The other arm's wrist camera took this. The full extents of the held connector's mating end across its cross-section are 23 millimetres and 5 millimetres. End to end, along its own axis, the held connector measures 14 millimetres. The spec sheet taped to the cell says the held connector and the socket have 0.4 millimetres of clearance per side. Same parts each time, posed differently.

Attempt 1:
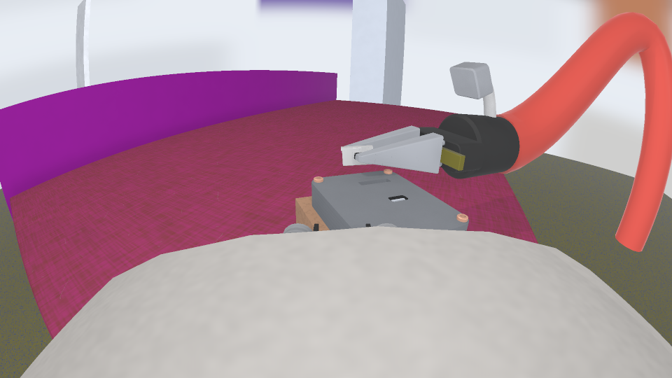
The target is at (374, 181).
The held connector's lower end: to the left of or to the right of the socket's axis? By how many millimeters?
13.6 mm left
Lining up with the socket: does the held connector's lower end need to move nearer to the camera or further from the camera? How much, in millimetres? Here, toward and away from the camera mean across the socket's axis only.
28.1 mm nearer
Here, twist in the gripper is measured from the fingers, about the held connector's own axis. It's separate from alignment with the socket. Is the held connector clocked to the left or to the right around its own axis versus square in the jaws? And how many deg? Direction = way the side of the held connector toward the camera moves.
24 deg left

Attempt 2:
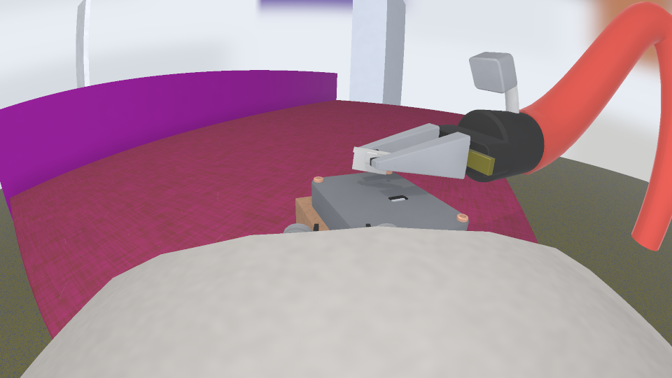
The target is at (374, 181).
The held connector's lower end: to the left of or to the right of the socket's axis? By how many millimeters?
4.6 mm left
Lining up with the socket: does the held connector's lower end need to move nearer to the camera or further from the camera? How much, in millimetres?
2.1 mm further
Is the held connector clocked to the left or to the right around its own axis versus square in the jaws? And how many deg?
32 deg left

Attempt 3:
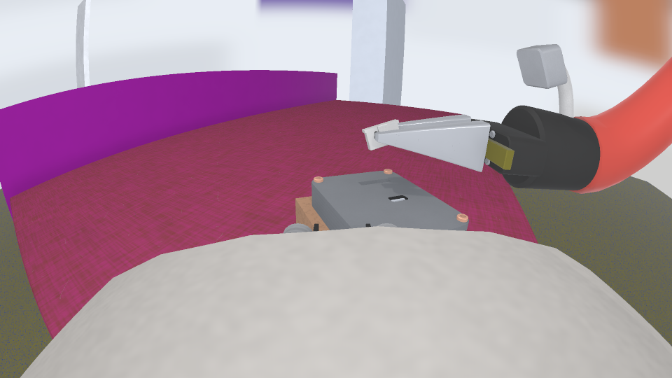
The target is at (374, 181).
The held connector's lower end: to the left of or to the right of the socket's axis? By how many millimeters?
4.8 mm right
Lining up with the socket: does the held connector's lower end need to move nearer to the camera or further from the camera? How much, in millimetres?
2.4 mm nearer
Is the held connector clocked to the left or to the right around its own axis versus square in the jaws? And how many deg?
13 deg right

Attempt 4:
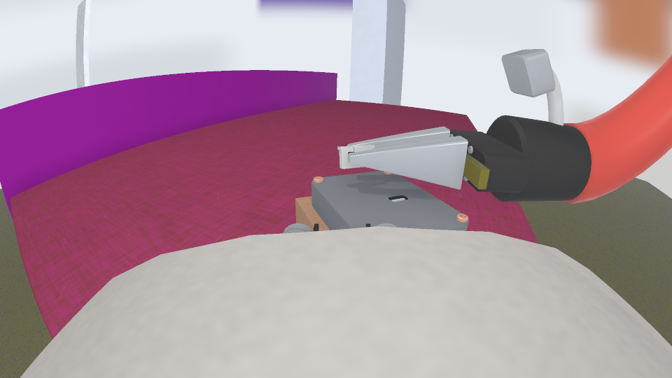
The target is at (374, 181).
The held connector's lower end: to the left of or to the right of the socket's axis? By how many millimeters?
12.8 mm left
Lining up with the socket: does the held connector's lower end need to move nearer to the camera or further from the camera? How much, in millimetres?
4.2 mm further
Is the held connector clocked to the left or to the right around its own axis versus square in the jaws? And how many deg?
24 deg right
